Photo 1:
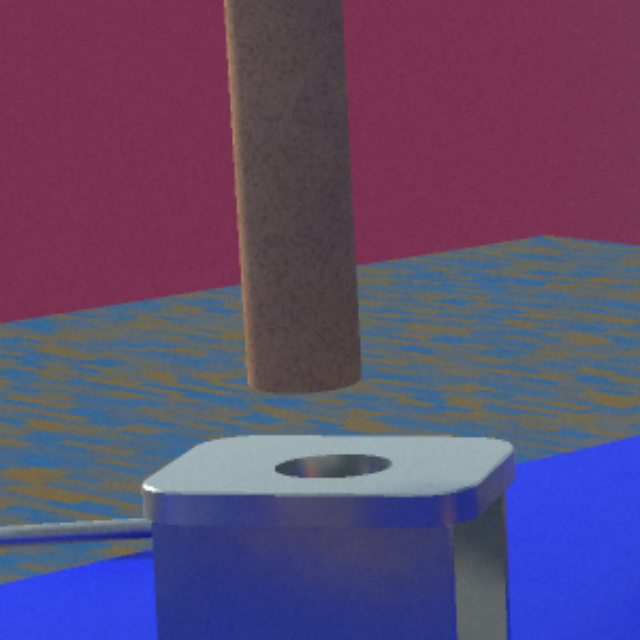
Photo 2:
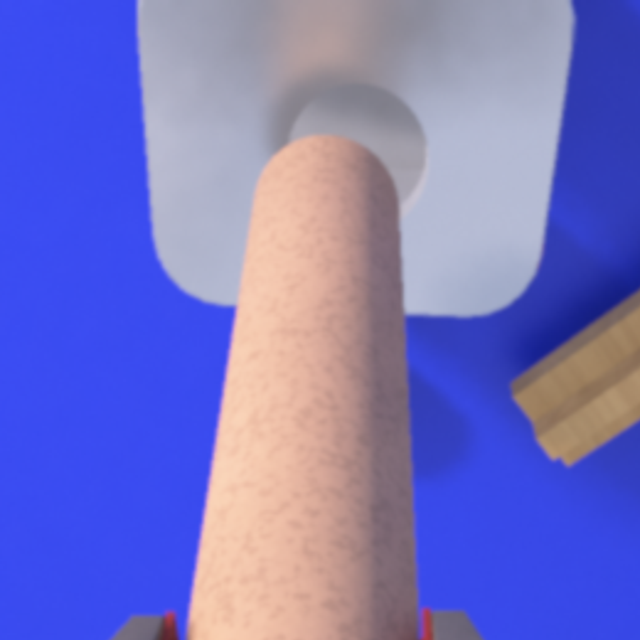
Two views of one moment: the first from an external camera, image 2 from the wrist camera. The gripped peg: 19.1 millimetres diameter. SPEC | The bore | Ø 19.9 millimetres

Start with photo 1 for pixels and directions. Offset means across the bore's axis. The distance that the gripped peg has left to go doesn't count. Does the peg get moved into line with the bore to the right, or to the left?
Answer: right
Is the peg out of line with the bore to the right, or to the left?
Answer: left
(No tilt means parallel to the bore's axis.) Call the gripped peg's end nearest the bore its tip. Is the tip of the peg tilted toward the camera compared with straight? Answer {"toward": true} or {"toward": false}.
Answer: {"toward": false}
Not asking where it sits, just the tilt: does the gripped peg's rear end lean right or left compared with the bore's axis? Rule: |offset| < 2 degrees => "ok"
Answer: ok
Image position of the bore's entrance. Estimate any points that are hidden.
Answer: [333, 466]
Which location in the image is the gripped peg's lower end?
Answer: [305, 379]
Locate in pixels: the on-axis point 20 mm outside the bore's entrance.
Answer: [328, 350]
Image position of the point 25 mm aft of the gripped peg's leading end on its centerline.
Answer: [296, 235]
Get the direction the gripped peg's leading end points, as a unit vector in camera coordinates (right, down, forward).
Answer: [0.01, 0.97, 0.24]
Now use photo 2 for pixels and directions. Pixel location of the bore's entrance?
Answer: [357, 162]
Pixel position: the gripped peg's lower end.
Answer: [326, 211]
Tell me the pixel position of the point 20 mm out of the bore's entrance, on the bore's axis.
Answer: [356, 213]
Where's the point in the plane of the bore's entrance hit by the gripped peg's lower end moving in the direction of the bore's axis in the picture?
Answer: [329, 173]
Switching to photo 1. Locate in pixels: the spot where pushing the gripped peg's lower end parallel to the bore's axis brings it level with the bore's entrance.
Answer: [309, 467]
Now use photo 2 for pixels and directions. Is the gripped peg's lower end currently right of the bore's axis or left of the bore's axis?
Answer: left
